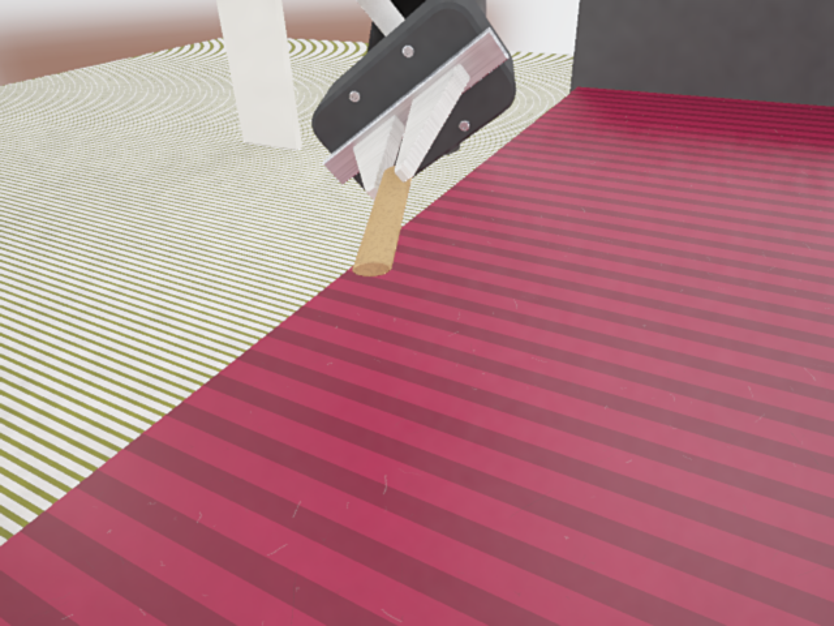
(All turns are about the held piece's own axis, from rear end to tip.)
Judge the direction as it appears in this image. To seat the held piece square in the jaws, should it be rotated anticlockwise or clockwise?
anticlockwise
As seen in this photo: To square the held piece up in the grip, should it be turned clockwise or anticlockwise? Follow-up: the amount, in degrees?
anticlockwise, 30 degrees
